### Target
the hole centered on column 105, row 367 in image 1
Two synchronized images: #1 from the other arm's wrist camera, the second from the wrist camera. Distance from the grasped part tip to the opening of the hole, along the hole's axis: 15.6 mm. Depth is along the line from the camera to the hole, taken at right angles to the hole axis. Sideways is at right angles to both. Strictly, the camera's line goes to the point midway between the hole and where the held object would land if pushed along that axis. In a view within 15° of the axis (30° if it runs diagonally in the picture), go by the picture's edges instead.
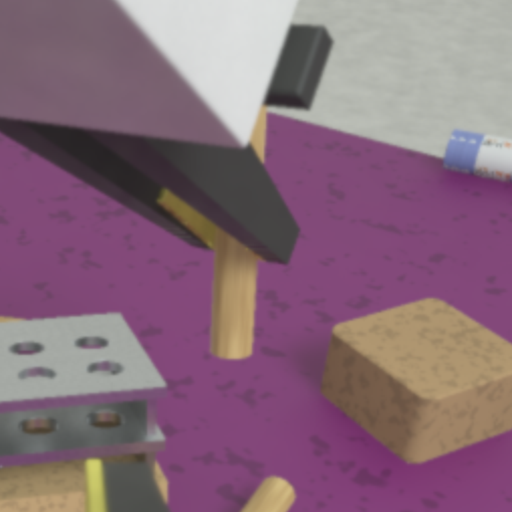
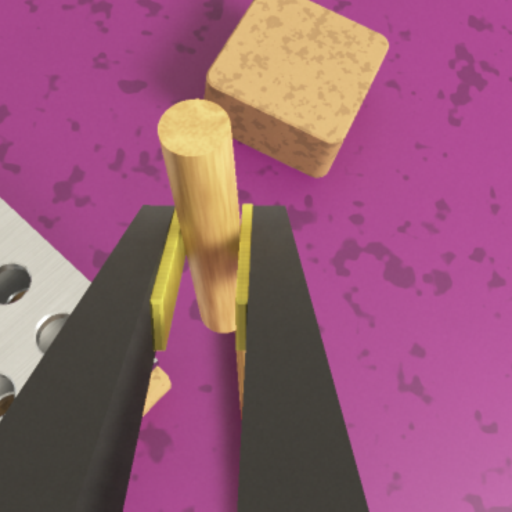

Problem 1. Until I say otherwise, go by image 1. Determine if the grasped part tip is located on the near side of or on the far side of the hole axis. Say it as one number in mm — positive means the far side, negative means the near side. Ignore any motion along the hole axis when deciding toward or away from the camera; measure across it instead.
-22.8
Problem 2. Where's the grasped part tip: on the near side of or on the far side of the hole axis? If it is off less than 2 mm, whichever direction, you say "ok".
Near side
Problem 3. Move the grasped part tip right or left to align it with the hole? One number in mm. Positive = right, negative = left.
-36.3
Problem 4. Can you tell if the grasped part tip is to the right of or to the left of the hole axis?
Right
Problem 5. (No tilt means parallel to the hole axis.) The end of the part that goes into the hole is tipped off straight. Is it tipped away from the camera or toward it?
toward
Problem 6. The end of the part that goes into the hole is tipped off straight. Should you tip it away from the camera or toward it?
away
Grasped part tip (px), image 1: x=230, y=351
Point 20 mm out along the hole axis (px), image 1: x=105, y=305
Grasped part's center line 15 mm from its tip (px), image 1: x=233, y=299
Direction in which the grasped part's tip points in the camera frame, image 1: [0.02, 0.91, 0.42]
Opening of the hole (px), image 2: x=58, y=334
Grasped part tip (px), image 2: x=224, y=310
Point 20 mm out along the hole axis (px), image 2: x=38, y=303
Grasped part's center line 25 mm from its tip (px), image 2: x=216, y=261
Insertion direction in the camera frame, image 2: [-0.02, 0.54, 0.84]
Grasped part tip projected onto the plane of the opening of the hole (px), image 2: x=227, y=333
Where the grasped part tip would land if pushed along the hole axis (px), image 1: x=227, y=402
